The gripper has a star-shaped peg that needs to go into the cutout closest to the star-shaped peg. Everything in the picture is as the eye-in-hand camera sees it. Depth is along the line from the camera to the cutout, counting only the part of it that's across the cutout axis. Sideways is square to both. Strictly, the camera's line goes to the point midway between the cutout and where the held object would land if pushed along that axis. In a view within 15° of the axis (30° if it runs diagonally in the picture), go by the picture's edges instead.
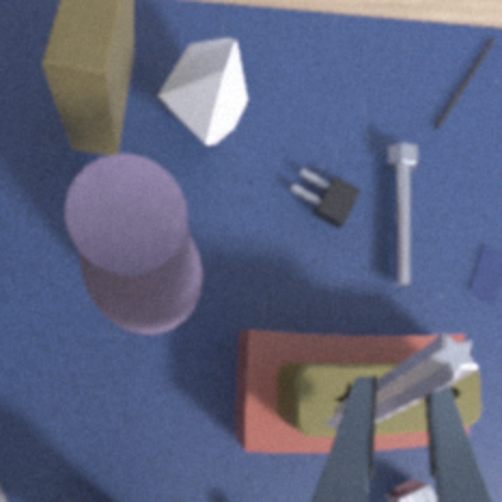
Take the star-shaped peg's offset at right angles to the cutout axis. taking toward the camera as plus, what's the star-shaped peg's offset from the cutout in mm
+4 mm
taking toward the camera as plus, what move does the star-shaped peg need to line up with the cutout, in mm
-4 mm
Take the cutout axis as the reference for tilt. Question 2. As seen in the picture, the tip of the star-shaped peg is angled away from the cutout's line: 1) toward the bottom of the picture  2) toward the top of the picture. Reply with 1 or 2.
1
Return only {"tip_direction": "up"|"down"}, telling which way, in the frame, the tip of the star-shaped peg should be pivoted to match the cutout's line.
{"tip_direction": "up"}
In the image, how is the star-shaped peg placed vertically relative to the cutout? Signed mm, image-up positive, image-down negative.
-8 mm
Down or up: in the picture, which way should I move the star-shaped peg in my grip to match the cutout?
up
